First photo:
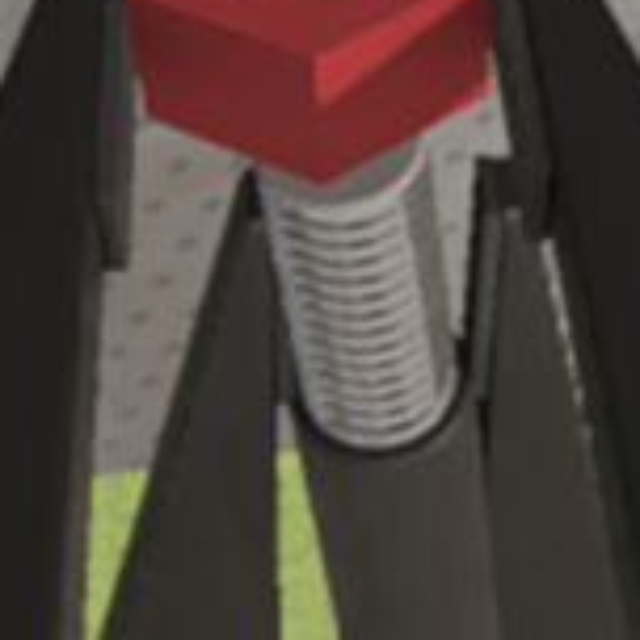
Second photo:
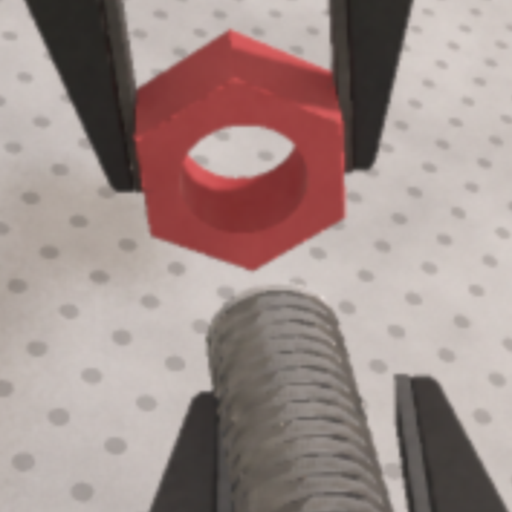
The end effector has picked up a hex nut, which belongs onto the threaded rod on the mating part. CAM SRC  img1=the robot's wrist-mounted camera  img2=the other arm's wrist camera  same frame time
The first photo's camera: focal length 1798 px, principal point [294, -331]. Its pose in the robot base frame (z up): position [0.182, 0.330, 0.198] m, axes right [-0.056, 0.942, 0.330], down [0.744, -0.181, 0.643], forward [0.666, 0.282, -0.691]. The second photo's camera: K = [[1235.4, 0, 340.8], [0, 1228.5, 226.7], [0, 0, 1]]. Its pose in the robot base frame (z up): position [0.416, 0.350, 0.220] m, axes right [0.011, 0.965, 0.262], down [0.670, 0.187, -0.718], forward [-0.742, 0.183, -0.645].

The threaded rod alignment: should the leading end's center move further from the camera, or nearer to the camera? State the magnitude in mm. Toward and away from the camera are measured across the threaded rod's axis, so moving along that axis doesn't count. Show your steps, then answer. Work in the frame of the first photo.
The first photo: leading end at [312, 35], threaded rod at [338, 137]
The second photo: leading end at [244, 181], threaded rod at [272, 332]
Let g be the gap along the axis, d the offset away from the first photo's camera, and s the offset to the right in the first photo
s ≈ -0.7 mm
In the first photo it looks 7.9 mm out along the axis: 0.65 g + 0.76 d = 7.9
In the second photo it looks 19.6 mm out along the axis: 0.64 g - 0.76 d - 0.12 s = 19.6
Solving: g = 21.3 mm, d = -7.8 mm
Answer: 7.8 mm further
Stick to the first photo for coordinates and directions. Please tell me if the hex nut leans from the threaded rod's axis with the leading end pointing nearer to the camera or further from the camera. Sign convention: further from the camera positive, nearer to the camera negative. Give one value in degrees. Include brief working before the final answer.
If it were straight, the hex nut would be seen about 44° from end-on
It's seen about 43° from end-on
Its back end leans 44 - 43 = 1° nearer to the camera, so its leading end points further from the camera
Answer: +1
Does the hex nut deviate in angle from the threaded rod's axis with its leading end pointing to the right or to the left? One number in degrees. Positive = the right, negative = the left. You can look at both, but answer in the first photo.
-4
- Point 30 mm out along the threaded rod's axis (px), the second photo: [242, 195]
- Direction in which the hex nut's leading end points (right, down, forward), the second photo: [0.11, 0.57, -0.81]
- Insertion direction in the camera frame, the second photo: [0.18, 0.56, -0.81]
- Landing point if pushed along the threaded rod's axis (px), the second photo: [266, 280]
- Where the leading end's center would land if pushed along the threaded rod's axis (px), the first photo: [342, 209]
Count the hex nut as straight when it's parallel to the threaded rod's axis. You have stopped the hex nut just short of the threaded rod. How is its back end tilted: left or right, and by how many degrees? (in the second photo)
Right, 4°
